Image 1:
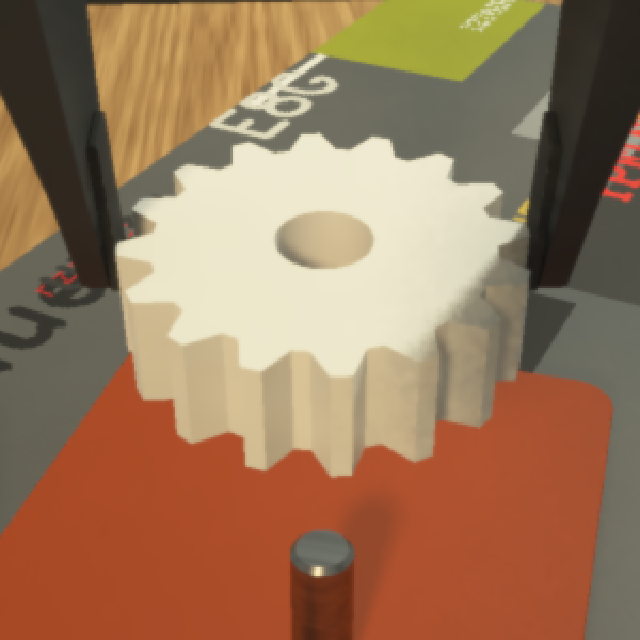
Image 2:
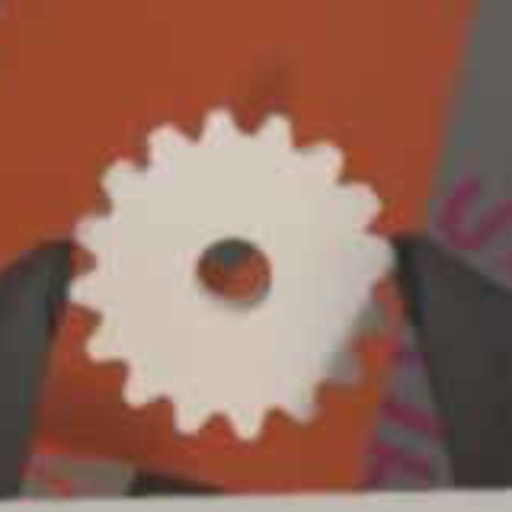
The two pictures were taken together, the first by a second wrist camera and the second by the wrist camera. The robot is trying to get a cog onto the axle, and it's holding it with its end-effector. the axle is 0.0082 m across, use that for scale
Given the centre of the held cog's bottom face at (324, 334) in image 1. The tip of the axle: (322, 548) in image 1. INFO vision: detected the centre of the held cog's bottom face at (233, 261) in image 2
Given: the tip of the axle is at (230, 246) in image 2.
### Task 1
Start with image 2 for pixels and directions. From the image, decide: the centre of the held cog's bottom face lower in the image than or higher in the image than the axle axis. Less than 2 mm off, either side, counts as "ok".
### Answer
ok

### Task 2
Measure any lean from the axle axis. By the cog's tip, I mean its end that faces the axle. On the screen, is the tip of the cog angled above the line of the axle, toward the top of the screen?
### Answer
Yes

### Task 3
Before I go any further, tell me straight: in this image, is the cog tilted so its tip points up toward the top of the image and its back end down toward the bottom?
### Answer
Yes

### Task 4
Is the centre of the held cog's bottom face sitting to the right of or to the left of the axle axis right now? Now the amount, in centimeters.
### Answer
0.0 cm
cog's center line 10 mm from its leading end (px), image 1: (324, 262)
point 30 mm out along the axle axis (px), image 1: (321, 352)
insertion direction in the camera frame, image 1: [0.00, 0.86, 0.51]
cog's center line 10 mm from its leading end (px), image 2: (233, 273)
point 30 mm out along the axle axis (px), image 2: (230, 256)
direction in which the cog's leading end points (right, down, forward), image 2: [0.00, -0.03, 1.00]
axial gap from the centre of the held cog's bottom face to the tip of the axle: 3.3 cm
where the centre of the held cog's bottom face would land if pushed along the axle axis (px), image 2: (232, 249)
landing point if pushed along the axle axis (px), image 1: (324, 551)

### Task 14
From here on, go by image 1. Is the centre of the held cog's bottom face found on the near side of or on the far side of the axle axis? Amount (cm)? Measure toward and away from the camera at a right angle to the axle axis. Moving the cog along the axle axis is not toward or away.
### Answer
0.0 cm
